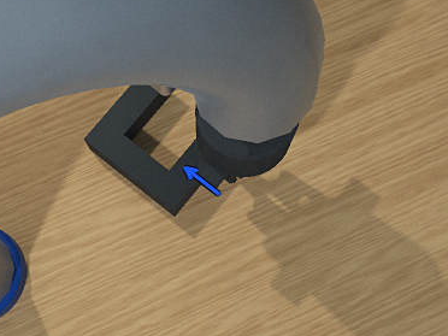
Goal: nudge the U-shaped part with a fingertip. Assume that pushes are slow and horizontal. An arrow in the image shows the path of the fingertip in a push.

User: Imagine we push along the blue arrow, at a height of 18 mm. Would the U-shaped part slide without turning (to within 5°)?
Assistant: Yes
